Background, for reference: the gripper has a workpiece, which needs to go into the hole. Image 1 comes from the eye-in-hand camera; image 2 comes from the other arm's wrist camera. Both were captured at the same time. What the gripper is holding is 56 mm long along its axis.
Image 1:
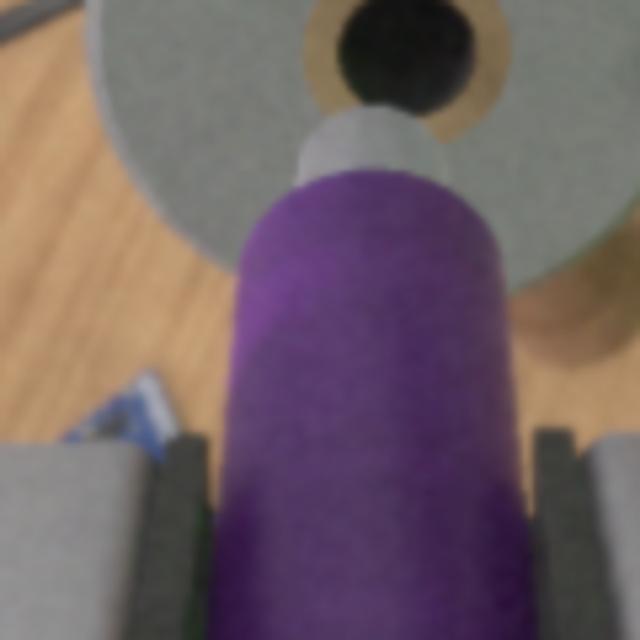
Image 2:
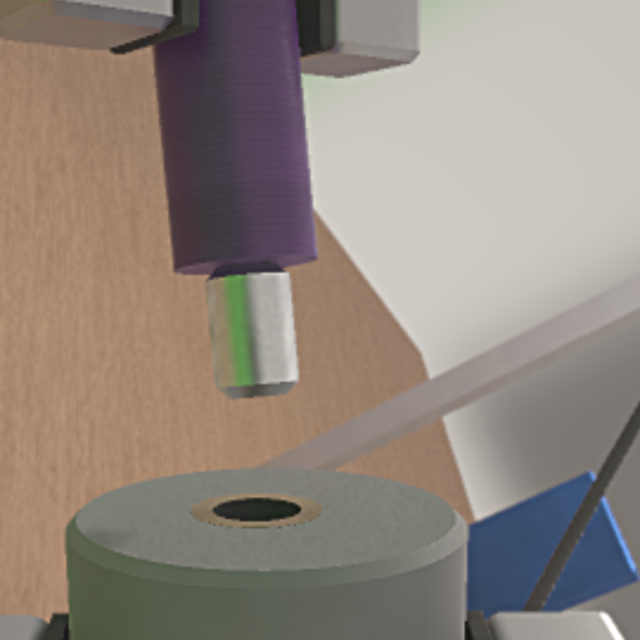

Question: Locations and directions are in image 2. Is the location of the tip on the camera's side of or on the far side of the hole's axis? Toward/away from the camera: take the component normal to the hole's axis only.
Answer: far side

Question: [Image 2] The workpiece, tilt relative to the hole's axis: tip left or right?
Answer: right

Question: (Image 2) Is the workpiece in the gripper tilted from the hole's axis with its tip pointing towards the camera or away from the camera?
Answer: towards

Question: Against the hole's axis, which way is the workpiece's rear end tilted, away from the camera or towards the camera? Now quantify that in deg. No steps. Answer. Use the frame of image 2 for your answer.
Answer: away, 8°
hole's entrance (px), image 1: (407, 52)
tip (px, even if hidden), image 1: (371, 158)
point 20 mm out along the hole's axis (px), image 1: (417, 164)
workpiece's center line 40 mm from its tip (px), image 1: (372, 590)
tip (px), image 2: (258, 396)
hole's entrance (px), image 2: (256, 509)
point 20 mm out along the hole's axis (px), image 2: (254, 319)
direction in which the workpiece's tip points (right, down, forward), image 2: [0.09, 0.99, 0.06]
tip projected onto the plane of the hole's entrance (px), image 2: (259, 500)
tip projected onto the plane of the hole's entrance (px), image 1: (368, 95)

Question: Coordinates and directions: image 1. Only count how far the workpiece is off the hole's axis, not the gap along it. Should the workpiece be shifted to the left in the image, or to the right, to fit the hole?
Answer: It should be shifted to the right.

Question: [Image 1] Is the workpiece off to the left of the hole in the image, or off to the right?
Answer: It's off to the left.
